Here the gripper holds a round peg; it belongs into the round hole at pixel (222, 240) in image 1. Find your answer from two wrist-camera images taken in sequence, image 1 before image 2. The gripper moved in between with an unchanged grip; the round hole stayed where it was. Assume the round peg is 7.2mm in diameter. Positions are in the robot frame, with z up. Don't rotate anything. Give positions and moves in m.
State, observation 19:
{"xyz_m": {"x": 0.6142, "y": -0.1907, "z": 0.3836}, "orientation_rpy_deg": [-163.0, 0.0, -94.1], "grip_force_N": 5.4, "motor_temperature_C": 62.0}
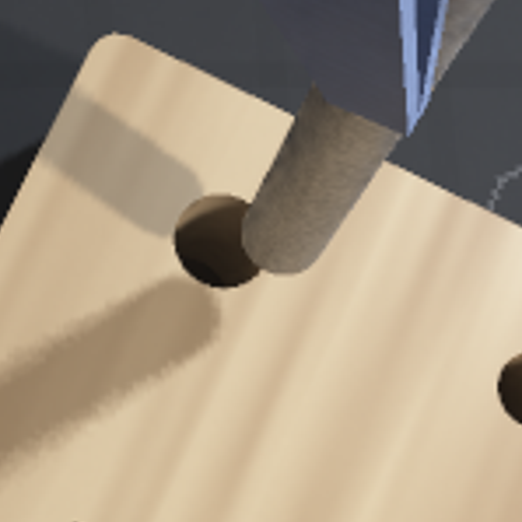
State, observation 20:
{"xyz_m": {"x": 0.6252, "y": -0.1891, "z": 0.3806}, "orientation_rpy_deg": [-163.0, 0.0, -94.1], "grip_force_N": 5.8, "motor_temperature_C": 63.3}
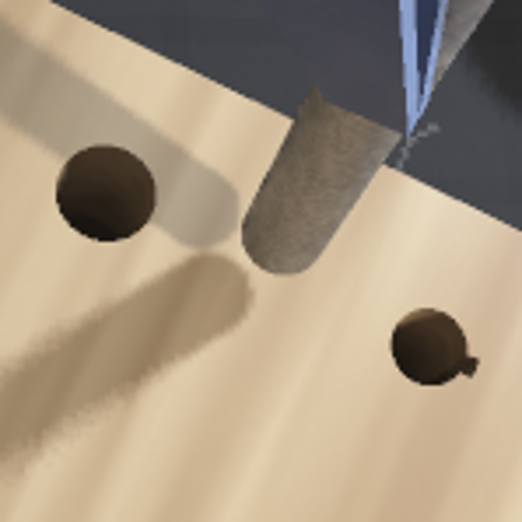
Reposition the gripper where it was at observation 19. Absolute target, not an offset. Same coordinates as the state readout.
{"x": 0.6142, "y": -0.1907, "z": 0.3836}

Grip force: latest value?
5.8 N
